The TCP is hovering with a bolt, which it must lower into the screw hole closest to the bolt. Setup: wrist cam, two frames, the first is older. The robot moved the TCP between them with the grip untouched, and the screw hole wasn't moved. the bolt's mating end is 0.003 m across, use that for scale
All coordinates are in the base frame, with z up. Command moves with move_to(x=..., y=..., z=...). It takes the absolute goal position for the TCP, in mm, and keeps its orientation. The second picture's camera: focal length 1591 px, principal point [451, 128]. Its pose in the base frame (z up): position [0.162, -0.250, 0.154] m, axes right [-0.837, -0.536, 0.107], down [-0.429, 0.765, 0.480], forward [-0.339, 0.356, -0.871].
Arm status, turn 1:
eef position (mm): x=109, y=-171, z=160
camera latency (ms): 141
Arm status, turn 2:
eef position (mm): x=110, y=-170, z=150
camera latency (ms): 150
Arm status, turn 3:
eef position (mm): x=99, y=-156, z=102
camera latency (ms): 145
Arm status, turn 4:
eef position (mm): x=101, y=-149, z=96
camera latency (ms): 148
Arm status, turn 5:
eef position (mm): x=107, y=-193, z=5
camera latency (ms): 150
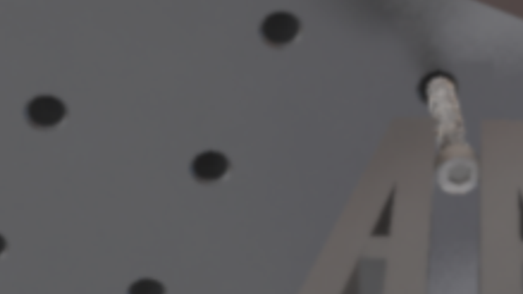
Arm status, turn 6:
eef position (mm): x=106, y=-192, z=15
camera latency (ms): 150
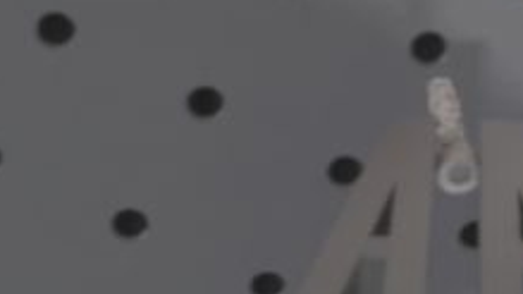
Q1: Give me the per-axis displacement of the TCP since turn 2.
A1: x=-4, y=-22, z=-135
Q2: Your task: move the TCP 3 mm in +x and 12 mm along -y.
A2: move_to(x=109, y=-204, z=15)
